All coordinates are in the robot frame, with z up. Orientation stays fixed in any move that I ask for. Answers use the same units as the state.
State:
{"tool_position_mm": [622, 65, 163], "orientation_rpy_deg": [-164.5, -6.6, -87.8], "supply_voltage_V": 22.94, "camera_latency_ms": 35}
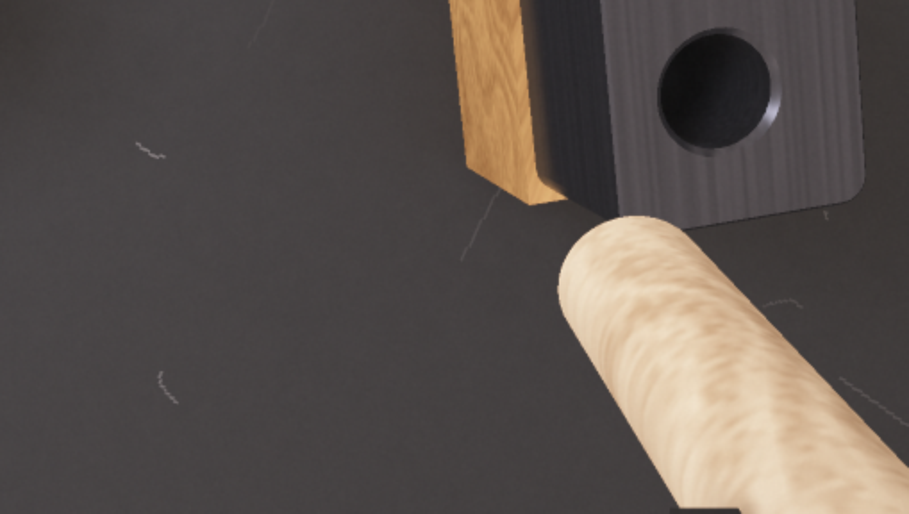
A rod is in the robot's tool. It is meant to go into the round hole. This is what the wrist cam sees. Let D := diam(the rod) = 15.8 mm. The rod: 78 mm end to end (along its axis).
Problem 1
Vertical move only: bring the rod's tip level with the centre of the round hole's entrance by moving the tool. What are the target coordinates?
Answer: [622, 65, 118]

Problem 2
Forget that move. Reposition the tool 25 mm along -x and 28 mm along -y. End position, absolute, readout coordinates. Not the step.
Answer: [597, 37, 163]

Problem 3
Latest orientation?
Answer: [-164.5, -6.6, -87.8]
